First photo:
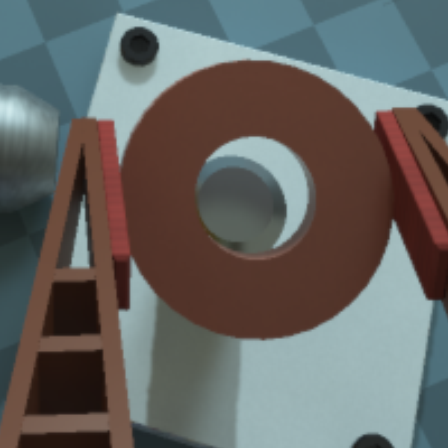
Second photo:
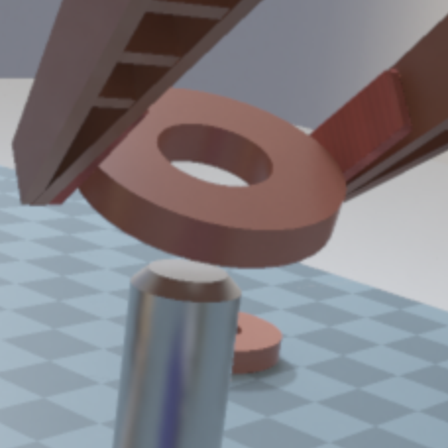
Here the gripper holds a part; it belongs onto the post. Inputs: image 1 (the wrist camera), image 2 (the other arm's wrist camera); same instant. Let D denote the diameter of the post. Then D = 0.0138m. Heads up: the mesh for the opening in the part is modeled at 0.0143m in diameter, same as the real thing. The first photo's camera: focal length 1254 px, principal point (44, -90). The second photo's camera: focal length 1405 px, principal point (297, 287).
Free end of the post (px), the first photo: (235, 203)
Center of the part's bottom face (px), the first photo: (249, 193)
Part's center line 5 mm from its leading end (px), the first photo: (254, 197)
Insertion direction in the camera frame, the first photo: [0.02, 0.44, 0.90]
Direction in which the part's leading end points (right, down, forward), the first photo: [0.03, 0.12, 0.99]
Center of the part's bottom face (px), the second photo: (204, 193)
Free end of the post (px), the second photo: (188, 270)
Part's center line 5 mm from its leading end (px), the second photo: (214, 157)
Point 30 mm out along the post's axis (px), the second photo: (217, 25)
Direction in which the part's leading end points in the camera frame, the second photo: [-0.27, 0.81, 0.52]
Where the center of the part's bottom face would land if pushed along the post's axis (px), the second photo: (194, 272)
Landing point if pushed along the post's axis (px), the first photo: (239, 211)
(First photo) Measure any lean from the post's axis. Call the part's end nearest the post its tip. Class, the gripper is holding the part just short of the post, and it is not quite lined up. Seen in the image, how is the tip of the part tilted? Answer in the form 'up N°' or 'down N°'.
up 18.9°
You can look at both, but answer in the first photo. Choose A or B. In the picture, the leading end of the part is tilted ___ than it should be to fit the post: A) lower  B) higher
B
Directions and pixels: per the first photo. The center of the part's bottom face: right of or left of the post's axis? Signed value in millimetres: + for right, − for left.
0
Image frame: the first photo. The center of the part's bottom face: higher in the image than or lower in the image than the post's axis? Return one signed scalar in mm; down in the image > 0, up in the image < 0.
1
